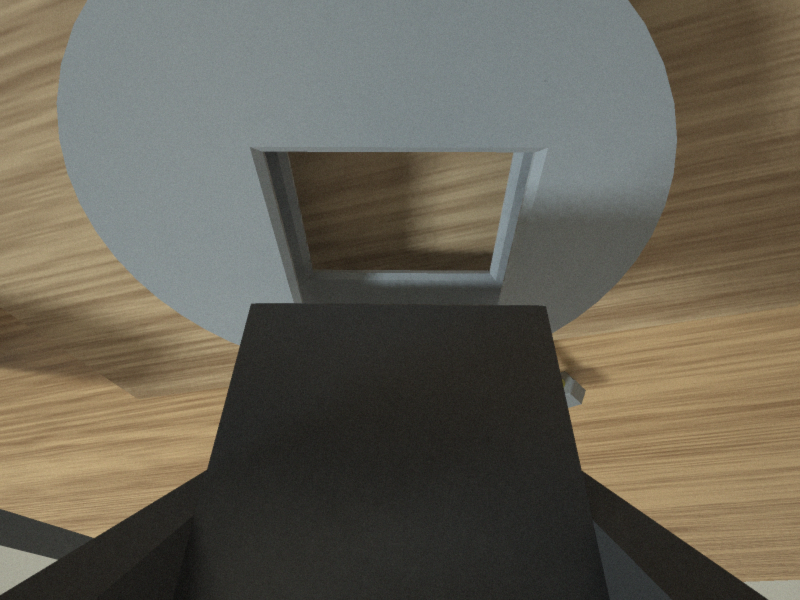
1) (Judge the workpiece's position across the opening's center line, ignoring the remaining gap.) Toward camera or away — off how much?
2 mm away from the camera.

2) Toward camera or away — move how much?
2 mm toward the camera.

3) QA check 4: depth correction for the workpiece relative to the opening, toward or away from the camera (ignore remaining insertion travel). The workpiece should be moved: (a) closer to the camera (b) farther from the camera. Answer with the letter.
a
